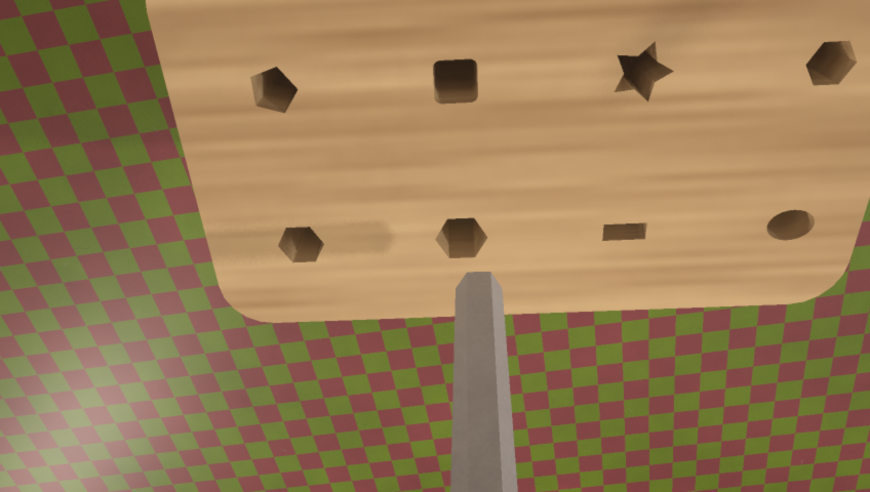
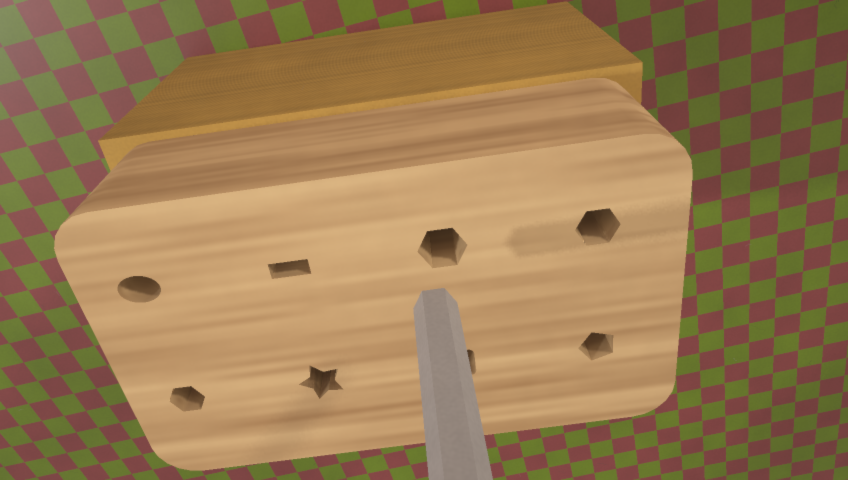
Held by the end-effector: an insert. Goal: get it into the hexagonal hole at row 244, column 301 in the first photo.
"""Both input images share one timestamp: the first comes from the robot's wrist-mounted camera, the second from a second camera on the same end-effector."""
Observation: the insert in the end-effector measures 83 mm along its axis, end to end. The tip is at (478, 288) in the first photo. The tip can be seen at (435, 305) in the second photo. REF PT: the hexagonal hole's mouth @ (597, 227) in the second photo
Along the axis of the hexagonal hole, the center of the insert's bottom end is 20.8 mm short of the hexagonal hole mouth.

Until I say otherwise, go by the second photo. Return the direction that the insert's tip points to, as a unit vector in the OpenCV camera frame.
[-0.07, -0.47, 0.88]
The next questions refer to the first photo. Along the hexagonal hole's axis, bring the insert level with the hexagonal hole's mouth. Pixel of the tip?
(474, 235)
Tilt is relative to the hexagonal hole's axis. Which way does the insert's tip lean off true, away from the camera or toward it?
Toward
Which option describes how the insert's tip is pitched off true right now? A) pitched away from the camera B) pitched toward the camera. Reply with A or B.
B
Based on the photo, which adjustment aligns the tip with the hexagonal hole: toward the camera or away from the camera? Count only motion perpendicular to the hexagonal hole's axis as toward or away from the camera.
Away
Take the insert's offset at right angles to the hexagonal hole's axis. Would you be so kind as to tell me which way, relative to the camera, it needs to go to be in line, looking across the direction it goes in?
Away from the camera
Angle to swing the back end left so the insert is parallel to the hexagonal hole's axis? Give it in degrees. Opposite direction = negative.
-1
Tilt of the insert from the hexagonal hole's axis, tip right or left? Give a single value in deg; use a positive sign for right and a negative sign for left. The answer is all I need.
1
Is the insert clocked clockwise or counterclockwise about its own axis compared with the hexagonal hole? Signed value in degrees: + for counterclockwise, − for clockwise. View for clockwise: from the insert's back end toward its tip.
-1
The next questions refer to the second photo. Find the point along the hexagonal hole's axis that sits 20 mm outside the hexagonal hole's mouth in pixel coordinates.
(624, 275)
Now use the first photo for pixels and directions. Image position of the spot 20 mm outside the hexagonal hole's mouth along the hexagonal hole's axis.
(282, 296)
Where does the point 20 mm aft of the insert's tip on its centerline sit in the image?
(480, 358)
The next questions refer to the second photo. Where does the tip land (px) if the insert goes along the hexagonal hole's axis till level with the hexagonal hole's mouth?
(430, 252)
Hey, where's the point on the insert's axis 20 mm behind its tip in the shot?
(444, 368)
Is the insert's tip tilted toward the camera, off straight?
No.
